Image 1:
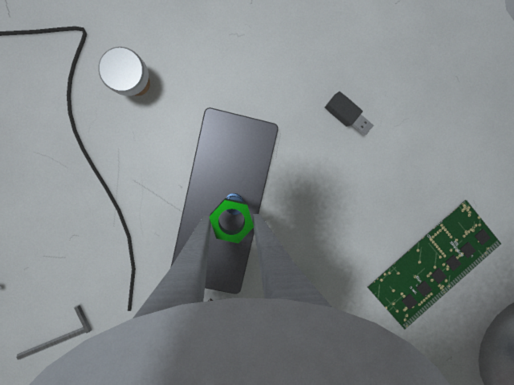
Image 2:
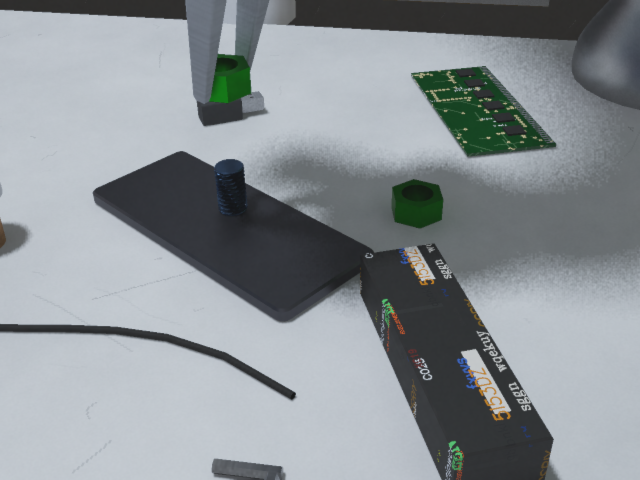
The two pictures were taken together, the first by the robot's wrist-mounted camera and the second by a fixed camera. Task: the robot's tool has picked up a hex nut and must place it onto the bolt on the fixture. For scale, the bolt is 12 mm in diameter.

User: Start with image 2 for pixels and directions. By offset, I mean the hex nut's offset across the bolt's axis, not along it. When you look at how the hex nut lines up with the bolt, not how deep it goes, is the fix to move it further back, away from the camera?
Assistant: Yes

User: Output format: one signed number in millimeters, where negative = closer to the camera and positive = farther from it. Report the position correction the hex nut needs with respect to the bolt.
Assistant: 3.0

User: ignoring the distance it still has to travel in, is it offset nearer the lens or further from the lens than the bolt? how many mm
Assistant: nearer the lens, 3.0 mm
